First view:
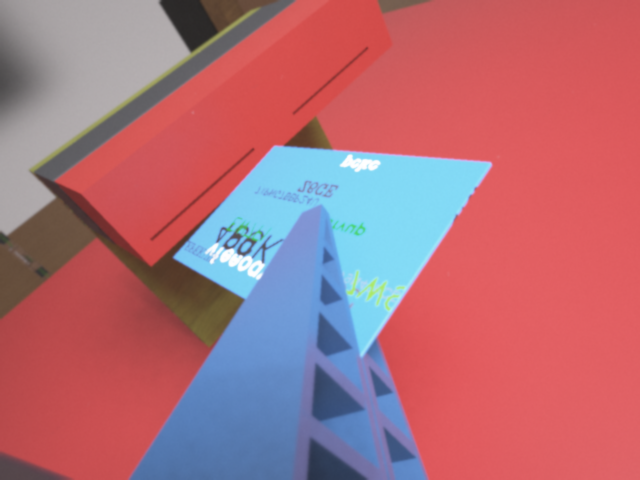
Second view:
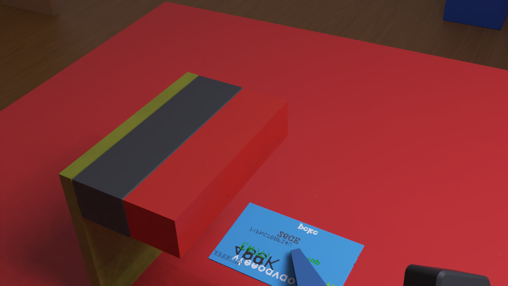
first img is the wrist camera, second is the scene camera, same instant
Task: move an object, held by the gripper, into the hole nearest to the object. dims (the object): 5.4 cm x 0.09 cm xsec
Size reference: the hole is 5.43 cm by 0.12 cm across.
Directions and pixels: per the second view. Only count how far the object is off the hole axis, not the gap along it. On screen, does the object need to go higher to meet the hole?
Yes
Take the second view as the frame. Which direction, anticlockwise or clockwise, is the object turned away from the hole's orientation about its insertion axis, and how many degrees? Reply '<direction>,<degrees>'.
anticlockwise,6
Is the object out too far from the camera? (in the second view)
No
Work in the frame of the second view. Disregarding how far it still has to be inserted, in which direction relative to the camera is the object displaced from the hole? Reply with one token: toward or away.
toward
